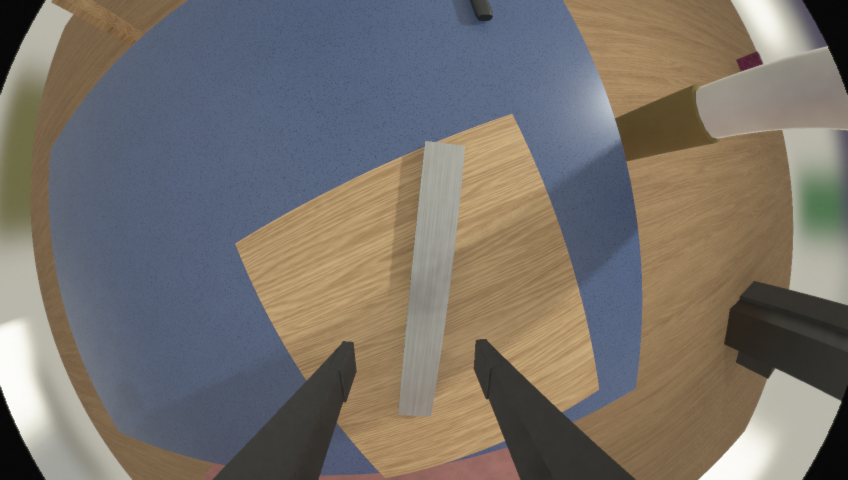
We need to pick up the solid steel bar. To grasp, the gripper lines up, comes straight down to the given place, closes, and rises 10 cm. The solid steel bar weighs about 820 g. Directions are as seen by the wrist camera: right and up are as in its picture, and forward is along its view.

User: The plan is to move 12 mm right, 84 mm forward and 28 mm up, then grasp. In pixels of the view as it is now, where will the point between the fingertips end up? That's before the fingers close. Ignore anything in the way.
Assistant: (432, 286)

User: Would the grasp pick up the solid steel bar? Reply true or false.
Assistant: true

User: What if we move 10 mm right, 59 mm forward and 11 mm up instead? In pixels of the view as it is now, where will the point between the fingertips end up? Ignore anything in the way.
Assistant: (430, 313)

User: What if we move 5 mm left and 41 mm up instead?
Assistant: (404, 287)

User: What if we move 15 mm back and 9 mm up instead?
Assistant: (413, 353)

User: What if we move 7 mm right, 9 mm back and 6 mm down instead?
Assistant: (427, 374)
